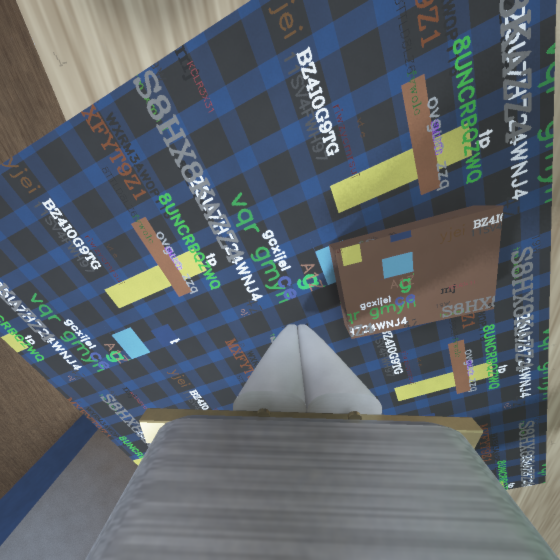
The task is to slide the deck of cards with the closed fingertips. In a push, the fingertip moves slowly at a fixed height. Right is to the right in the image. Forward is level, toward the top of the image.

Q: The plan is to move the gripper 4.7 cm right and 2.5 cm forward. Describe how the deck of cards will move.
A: It slides along with almost no turn.
